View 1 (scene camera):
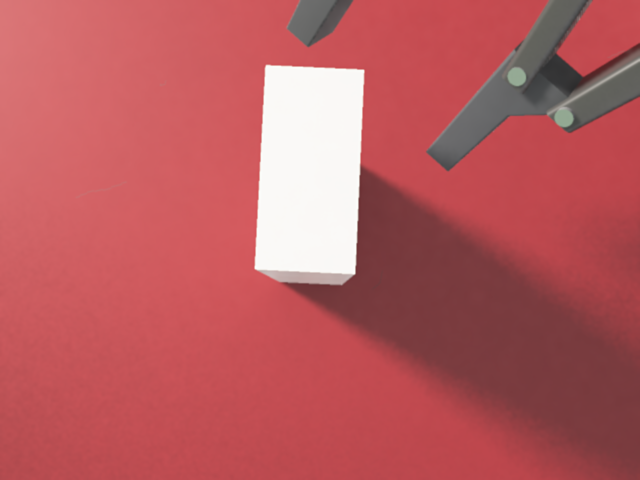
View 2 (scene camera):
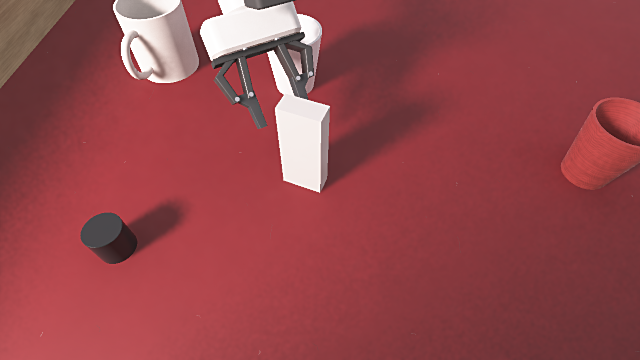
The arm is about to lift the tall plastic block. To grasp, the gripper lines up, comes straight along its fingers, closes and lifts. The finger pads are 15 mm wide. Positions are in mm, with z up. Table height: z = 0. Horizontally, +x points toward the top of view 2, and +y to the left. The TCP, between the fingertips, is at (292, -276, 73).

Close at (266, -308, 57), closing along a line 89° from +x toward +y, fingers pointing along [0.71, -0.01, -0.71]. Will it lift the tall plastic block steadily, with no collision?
No.
